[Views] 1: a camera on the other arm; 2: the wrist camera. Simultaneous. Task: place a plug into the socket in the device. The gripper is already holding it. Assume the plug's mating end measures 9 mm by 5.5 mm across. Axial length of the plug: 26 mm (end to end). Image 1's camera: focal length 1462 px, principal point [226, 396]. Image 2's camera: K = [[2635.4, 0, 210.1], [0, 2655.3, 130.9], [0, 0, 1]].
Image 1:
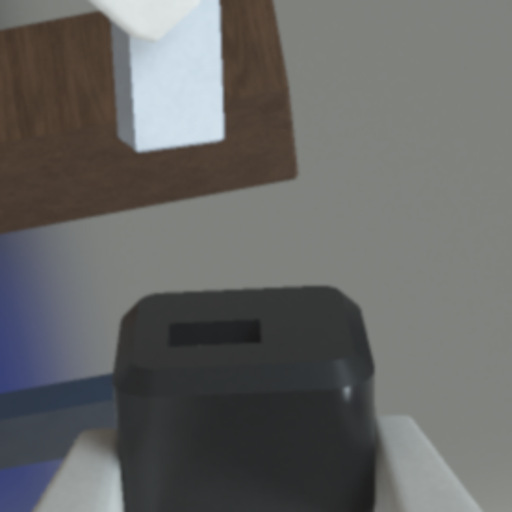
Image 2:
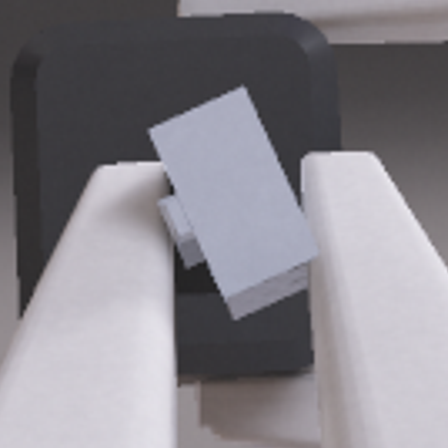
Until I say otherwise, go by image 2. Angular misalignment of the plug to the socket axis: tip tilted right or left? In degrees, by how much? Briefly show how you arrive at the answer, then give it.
Tip at [243, 241]
20 mm back along its center line: [236, 205]
If it were straight, that would be at [242, 209]
The difference has a component of 6.1 px left
At about 16.97 px/mm, that's 6.1 / 16.97 = 0.4 mm
Its rear end leans asin(0.4 / 20) = 1° that way, so its tip points right
Answer: 1 degree right
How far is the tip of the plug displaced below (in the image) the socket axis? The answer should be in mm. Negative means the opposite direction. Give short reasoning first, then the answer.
Tip at [243, 241], socket at [205, 228]
Gap along the axis ≈ 21.9 mm
Pushed straight in, it lands at [244, 268]
Its miss has a component of 41.0 px down in the image
Scale that way ≈ 13.44 px/mm
Offset = 41.0 / 13.44 = 3.1 mm
Answer: +3.1
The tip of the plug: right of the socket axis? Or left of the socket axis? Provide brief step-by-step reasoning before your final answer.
Tip at [243, 241], socket at [205, 228]
Gap along the axis ≈ 21.9 mm
Pushed straight in, it lands at [244, 268]
Its miss has a component of 39.3 px right
Scale that way ≈ 13.38 px/mm
Offset = 39.3 / 13.38 = 2.9 mm
Answer: right
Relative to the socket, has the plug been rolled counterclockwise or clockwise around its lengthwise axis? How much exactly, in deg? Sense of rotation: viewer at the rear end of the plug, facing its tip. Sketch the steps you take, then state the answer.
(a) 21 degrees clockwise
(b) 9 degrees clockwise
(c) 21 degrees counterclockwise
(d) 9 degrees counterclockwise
Across its tip, its midline runs from [206, 258] to [281, 224]
Matched to the socket, that would run from [202, 243] to [285, 239]
So it's rolled about 21° counterclockwise
Answer: c
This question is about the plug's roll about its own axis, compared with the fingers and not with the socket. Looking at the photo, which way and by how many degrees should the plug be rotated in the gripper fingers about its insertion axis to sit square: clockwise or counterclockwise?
clockwise, 21°
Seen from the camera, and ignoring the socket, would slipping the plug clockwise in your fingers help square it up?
Yes
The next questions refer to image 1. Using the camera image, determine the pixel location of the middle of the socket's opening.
[214, 332]
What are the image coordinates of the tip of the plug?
[170, 140]
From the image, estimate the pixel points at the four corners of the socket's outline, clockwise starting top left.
[169, 323], [259, 319], [261, 342], [167, 347]
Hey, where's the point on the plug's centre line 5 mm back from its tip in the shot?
[168, 89]
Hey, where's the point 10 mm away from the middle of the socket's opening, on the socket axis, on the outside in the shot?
[209, 243]
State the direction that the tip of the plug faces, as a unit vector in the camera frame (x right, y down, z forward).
[0.03, 0.91, 0.42]
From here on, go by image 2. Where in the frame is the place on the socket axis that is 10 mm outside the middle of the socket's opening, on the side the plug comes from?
[202, 214]
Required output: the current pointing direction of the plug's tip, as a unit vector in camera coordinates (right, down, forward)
[0.03, 0.15, 0.99]
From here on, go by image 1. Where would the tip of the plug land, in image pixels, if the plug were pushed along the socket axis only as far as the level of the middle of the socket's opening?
[184, 344]
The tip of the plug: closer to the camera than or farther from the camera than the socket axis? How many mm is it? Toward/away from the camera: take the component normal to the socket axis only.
2.7 mm closer
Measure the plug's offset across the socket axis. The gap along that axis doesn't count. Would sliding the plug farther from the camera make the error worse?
No
